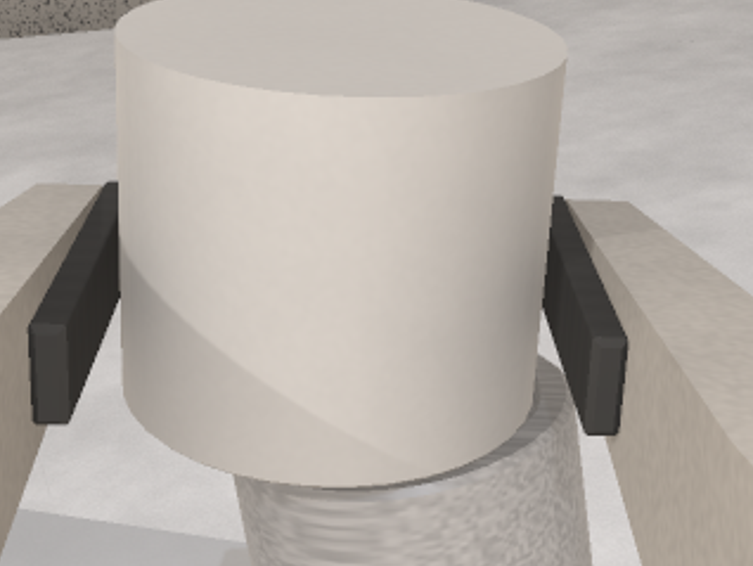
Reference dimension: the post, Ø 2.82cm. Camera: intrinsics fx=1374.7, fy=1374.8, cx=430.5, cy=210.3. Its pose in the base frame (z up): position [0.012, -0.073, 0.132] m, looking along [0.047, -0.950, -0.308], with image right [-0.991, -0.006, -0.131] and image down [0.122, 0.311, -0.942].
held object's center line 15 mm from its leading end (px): [337, 202]
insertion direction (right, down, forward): [0.13, 0.94, 0.31]
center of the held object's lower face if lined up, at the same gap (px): [393, 367]
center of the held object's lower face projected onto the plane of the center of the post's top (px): [336, 415]
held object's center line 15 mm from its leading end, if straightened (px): [300, 200]

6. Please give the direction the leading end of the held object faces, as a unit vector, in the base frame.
[0.19, -0.05, -0.98]

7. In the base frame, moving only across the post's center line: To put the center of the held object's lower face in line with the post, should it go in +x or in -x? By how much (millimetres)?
5.1 mm -x

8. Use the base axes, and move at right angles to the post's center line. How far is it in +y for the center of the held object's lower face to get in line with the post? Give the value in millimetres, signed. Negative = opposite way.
-0.5

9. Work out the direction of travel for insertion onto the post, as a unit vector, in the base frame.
[0.00, 0.00, -1.00]

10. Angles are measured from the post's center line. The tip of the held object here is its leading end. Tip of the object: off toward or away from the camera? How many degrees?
Away, 4°

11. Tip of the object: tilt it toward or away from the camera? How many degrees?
Toward, 4°
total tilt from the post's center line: 11°
